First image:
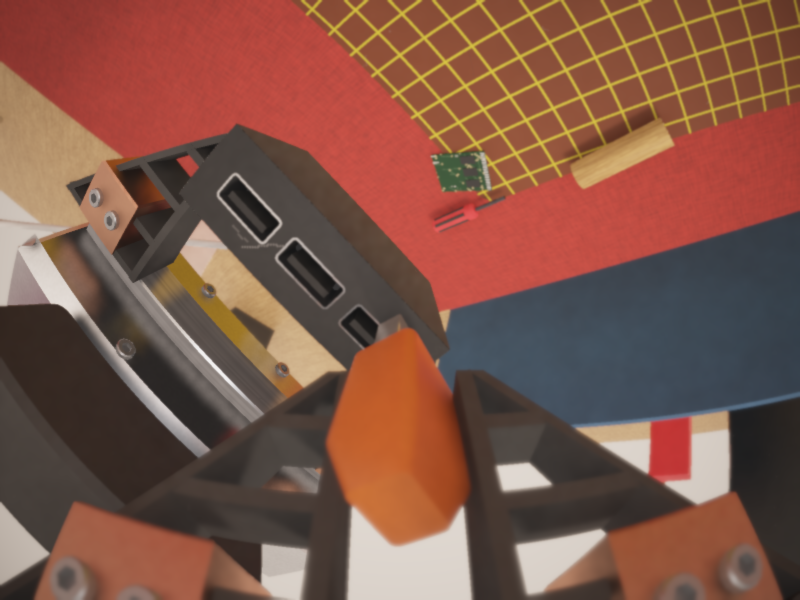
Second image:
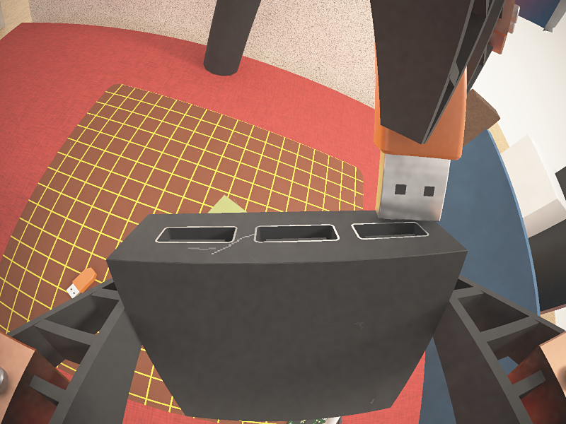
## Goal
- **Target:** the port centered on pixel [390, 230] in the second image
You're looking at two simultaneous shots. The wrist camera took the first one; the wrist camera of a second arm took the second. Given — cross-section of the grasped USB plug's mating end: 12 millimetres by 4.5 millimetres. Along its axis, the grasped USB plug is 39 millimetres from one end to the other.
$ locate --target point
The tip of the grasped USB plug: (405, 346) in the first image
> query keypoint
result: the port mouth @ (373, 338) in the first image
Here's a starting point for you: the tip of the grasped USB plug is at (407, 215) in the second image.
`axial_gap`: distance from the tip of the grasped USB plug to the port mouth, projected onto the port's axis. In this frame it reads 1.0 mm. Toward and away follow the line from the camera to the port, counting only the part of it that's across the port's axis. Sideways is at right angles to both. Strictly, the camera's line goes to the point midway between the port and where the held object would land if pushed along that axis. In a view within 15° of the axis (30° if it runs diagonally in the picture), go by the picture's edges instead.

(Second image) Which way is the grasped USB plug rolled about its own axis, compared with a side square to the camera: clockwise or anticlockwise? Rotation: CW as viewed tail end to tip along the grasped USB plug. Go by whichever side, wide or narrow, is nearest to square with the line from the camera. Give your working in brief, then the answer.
Across its tip, its midline runs from (376, 214) to (436, 217)
Square to the camera, that would run from (376, 210) to (438, 221)
So it's rolled about 18° anticlockwise
Answer: Anticlockwise

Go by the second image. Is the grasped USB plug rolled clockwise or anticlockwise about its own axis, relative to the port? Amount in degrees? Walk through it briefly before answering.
Across its tip, its midline runs from (376, 214) to (436, 217)
Matched to the port, that would run from (378, 217) to (433, 214)
So it's rolled about 13° clockwise
Answer: Clockwise, 13°

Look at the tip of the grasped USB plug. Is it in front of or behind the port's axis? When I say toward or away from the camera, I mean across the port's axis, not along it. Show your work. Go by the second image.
The second image: tip at (407, 215), port at (390, 230)
The first image: tip at (405, 346), port at (373, 338)
Let g be the gap along the axis, d the offset away from the second image's camera, and s the offset to the right in the second image
s ≈ 2.5 mm
In the second image it looks 3.2 mm out along the axis: 0.91 g + 0.42 d - 0.01 s = 3.2
In the first image it looks 6.0 mm across the axis (right is positive): 0.91 d + 0.42 s = 6.0
Solving: g = 1.0 mm, d = 5.4 mm
Answer: Behind

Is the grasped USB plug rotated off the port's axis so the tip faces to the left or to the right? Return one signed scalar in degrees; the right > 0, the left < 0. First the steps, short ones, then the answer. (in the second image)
Tip at (407, 215)
10 mm back along its center line: (414, 162)
If it were straight, that would be at (415, 162)
The difference has a component of 1.0 px to the left
At about 5.59 px/mm, that's 1.0 / 5.59 = 0.2 mm
Its tail end leans asin(0.2 / 10) = 1° that way, so its tip points to the right
Answer: +1

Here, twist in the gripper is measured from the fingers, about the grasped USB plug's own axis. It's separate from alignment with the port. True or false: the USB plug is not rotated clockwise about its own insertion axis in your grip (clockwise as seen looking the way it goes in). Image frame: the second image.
True
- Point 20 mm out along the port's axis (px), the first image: (362, 395)
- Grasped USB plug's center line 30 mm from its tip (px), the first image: (402, 452)
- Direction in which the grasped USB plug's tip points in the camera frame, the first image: [0.03, -0.27, 0.96]
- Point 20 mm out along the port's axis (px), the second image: (405, 109)
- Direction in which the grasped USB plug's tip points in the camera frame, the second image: [0.03, 0.92, 0.40]
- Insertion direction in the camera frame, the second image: [0.00, 0.92, 0.39]
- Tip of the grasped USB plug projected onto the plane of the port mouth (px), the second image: (406, 220)
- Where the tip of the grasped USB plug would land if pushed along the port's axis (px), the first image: (405, 344)

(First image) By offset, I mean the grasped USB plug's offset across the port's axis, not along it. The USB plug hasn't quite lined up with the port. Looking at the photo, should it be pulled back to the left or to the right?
It should be pulled back to the left.

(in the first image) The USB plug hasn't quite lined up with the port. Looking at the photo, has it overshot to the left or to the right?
It has overshot to the right.
